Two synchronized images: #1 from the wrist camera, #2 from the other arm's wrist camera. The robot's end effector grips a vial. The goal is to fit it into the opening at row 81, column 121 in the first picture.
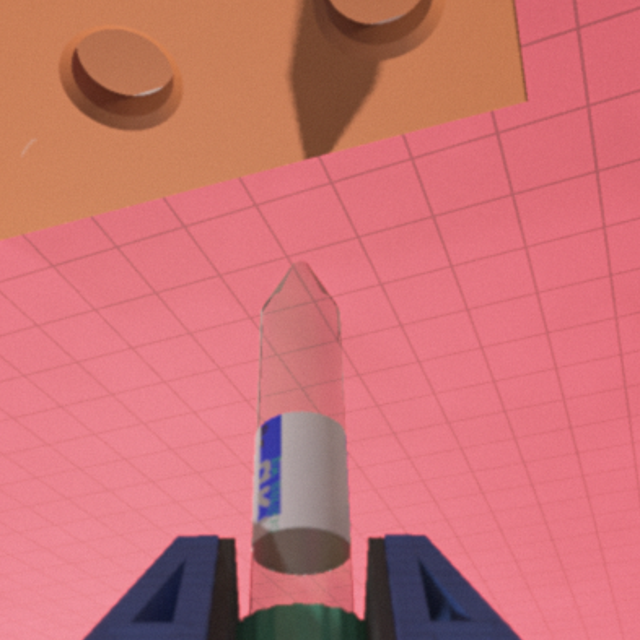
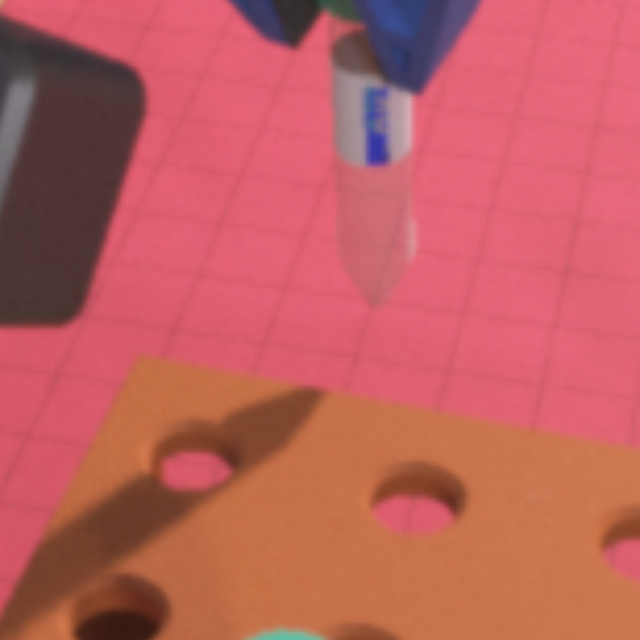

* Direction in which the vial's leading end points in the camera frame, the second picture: [0.05, 0.67, 0.74]
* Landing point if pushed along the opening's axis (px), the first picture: (300, 220)
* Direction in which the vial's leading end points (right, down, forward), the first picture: [-0.01, -0.77, 0.63]

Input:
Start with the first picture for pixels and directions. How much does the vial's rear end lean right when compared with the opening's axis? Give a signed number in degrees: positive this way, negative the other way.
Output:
-1

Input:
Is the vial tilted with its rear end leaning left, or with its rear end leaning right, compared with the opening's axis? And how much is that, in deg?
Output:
Left, 1°
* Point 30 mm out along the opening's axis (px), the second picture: (423, 354)
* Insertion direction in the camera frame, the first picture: [-0.01, -0.83, 0.56]
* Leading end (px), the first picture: (300, 268)
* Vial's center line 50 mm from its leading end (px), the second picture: (370, 62)
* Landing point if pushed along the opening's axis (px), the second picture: (374, 351)
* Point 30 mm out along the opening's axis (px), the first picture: (92, 233)
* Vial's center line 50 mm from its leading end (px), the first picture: (301, 537)
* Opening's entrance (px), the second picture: (414, 497)
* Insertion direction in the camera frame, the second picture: [-0.01, 0.73, 0.69]

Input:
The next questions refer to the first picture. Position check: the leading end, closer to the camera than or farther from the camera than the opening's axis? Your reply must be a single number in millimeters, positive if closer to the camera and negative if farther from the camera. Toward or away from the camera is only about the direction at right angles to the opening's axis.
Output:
-24

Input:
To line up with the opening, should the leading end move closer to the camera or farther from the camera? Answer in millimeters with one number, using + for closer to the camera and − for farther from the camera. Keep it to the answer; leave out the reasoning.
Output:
24

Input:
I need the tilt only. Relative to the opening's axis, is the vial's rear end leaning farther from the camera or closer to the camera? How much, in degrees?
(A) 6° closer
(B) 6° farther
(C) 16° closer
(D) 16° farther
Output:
A
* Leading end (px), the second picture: (377, 302)

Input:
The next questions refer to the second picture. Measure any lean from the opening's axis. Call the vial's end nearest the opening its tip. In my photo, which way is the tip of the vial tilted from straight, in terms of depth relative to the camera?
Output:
Away from the camera

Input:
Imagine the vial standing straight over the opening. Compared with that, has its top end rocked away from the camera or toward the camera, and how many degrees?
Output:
Toward the camera, 5 degrees.
